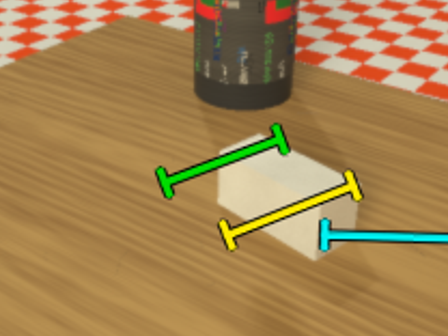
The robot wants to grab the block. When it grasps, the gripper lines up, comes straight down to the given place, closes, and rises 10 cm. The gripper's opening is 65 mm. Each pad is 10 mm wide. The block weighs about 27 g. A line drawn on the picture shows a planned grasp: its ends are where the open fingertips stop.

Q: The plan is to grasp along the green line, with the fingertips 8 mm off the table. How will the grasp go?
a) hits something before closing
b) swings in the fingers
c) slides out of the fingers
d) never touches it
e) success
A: d
